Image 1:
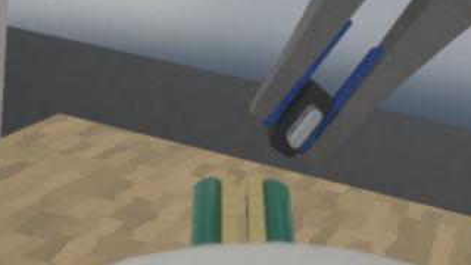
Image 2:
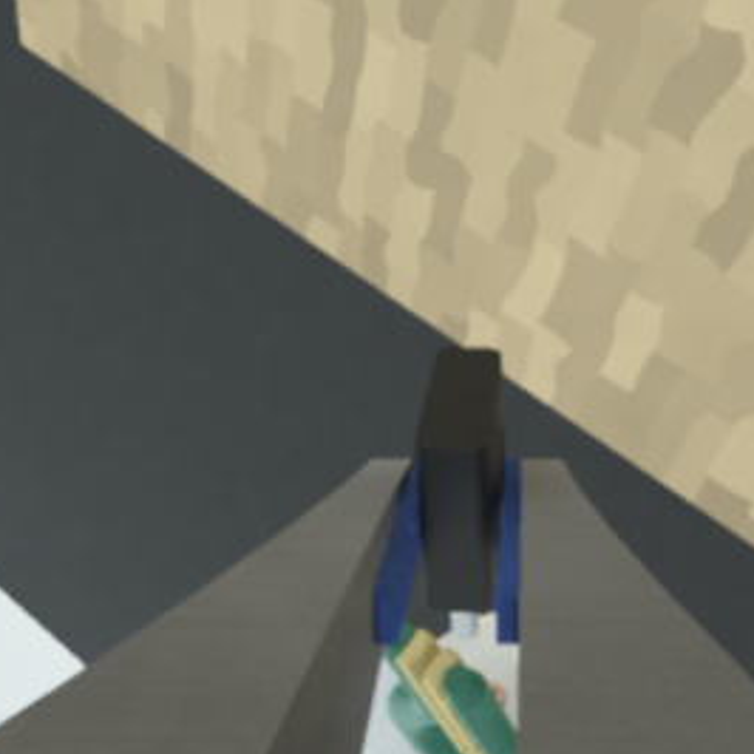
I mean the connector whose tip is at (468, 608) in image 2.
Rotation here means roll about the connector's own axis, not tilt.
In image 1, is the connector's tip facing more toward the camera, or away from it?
toward
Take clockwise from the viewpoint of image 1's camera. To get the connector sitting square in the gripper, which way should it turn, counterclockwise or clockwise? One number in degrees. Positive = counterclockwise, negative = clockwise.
-4
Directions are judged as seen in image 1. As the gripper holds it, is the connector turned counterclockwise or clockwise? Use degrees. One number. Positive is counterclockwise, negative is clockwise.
4
